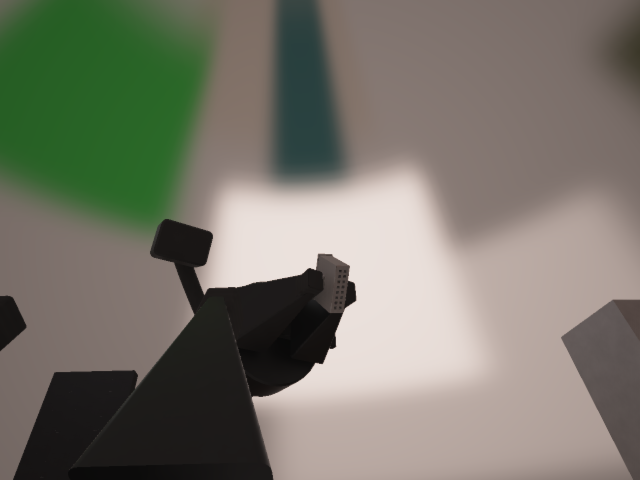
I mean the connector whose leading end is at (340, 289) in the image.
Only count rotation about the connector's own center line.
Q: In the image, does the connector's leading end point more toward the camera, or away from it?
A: Toward
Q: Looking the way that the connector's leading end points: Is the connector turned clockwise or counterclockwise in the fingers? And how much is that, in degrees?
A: Clockwise, 16.1 degrees
